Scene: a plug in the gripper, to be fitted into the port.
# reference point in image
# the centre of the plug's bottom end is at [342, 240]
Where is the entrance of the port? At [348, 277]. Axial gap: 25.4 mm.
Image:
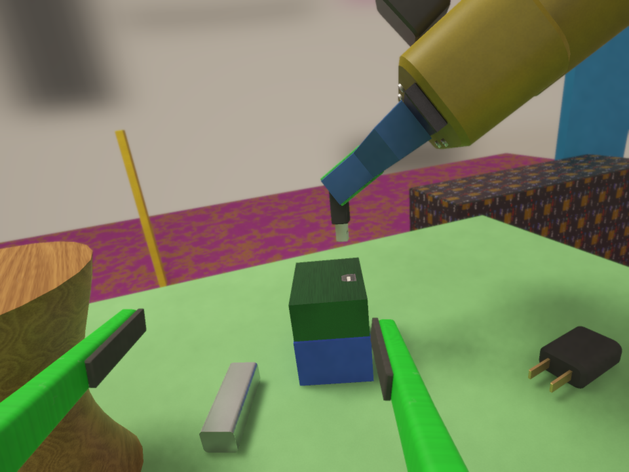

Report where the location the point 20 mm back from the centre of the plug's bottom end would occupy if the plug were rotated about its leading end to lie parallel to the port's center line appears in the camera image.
[340, 211]
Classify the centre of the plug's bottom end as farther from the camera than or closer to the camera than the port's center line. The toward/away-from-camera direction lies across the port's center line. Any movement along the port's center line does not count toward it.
farther
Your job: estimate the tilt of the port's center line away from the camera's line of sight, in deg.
62°
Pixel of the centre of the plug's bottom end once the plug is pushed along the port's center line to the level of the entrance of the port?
[345, 274]
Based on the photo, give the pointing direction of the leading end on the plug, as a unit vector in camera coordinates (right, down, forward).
[0.09, 0.98, 0.20]
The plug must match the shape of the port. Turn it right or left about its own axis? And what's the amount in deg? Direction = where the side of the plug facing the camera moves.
Can't tell exactly from this view: probably between 4° right and 43° right. A closer look or another angle would help.
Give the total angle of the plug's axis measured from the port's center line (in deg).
9°
